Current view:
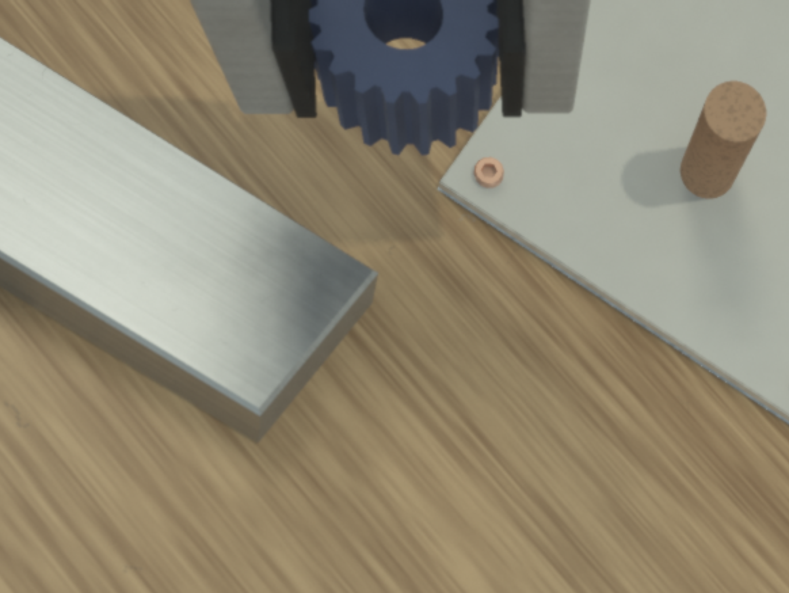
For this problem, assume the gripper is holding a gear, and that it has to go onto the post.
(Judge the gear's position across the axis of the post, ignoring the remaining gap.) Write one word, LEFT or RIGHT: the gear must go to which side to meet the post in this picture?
RIGHT

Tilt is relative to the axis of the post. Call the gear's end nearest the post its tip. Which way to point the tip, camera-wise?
Away from the camera.

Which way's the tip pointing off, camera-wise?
Toward the camera.

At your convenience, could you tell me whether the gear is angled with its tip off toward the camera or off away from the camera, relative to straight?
Toward
